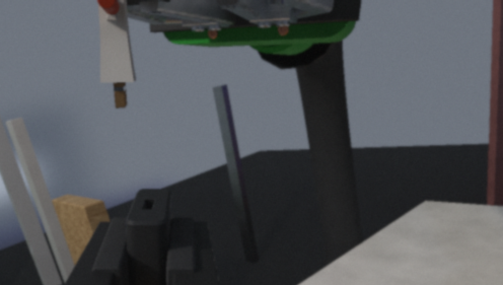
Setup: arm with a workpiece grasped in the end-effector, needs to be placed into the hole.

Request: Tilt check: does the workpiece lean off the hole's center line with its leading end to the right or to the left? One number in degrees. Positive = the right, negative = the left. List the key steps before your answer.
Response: Leading end at (121, 106)
20 mm back along its center line: (114, 16)
If it were straight, that would be at (116, 16)
The difference has a component of 2.0 px to the left
At about 4.36 px/mm, that's 2.0 / 4.36 = 0.5 mm
Its back end leans asin(0.5 / 20) = 1° that way, so its leading end points to the right
=> 1

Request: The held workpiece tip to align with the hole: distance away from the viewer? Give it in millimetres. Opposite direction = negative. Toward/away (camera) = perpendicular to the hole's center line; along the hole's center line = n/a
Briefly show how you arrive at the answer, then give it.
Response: Leading end at (121, 106), hole at (148, 203)
Gap along the axis ≈ 27.3 mm
Pushed straight in, it lands at (127, 209)
Its miss has a component of 5.2 px toward the viewer
Scale that way ≈ 1.11 px/mm
Offset = 5.2 / 1.11 = 4.7 mm
=> 4.7
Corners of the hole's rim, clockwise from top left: (145, 198), (154, 198), (152, 209), (142, 209)
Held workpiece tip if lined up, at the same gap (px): (144, 104)
